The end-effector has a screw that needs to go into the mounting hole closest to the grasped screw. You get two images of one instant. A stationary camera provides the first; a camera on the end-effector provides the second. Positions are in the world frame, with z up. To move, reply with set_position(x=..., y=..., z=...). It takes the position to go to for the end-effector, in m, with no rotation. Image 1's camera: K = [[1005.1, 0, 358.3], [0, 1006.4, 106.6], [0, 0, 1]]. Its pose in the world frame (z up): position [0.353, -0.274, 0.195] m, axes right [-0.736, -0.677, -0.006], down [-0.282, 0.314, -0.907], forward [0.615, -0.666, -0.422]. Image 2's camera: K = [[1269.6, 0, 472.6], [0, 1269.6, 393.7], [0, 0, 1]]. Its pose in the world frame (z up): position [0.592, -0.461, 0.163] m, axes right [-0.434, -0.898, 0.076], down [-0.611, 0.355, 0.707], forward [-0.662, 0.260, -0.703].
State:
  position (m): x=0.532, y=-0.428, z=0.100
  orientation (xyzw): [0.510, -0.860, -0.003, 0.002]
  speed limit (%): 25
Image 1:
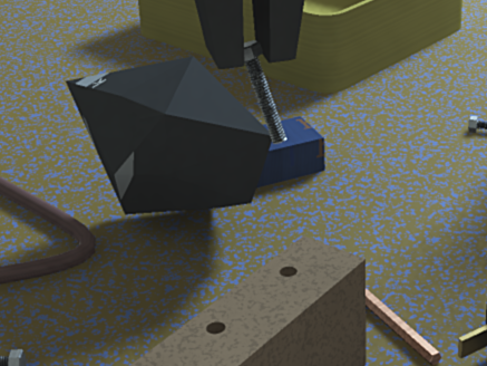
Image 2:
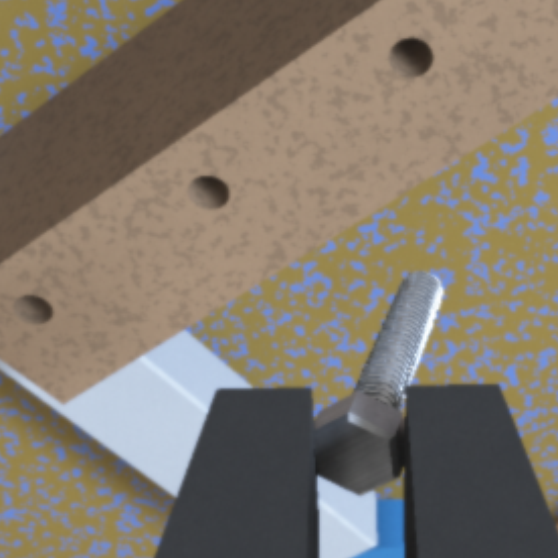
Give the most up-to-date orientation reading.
[0.510, -0.860, -0.003, 0.002]
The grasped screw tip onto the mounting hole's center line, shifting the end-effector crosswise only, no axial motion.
set_position(x=0.531, y=-0.428, z=0.100)
